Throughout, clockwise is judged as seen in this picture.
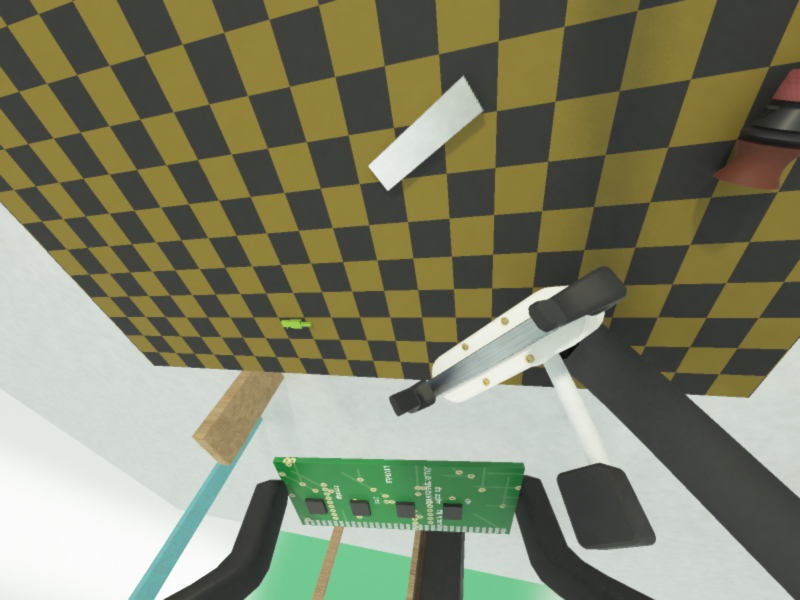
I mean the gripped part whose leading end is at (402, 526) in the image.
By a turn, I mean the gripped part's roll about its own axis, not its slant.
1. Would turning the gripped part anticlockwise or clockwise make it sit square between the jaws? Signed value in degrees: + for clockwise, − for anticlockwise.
-5
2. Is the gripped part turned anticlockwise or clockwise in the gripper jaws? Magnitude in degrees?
5 deg clockwise
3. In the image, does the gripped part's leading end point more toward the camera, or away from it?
away
